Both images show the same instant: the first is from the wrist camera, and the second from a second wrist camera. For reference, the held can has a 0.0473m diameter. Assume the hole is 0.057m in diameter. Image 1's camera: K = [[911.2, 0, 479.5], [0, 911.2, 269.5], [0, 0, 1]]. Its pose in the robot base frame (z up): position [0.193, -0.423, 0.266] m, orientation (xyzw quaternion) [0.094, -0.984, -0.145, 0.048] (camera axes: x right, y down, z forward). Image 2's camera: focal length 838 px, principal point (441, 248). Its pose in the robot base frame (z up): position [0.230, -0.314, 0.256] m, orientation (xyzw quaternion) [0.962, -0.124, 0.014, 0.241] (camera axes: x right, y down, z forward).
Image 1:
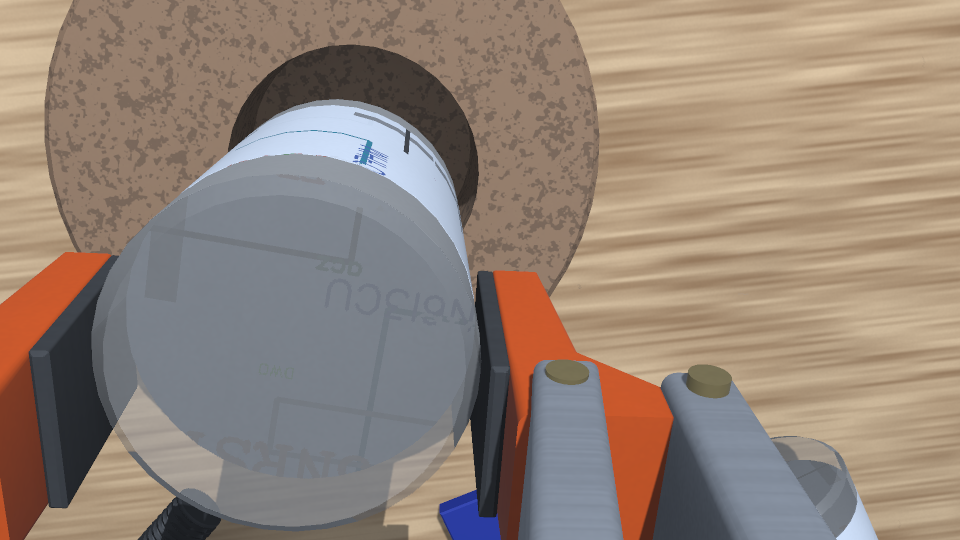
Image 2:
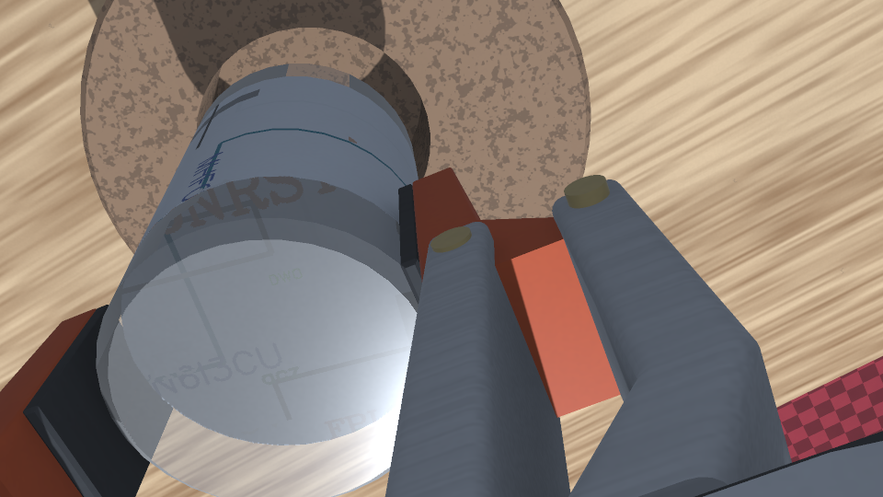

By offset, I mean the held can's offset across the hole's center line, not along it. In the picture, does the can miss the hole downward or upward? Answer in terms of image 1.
It misses downward in the picture.

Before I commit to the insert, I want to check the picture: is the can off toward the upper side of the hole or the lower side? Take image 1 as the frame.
It's off toward the lower side in the picture.

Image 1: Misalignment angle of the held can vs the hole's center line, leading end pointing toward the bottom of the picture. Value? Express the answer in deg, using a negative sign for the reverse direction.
0

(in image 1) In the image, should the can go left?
No
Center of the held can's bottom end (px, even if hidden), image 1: (341, 216)
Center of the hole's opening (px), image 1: (354, 172)
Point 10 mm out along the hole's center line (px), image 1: (351, 181)
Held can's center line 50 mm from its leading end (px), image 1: (312, 297)
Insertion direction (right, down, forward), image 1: [-0.07, -0.29, 0.95]
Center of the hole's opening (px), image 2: (315, 144)
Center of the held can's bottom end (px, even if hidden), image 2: (305, 169)
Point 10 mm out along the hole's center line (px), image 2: (313, 159)
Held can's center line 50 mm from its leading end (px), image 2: (289, 283)
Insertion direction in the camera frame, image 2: [-0.09, -0.46, 0.88]
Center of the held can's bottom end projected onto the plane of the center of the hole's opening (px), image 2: (311, 129)
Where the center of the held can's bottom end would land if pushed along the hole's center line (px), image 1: (350, 189)

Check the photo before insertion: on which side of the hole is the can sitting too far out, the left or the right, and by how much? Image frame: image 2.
The left, 1 mm
